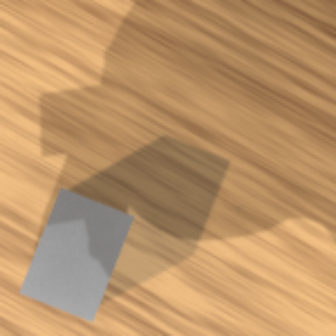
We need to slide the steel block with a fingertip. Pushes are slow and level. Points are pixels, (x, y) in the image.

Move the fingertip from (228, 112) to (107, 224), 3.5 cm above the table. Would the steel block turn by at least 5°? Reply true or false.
false
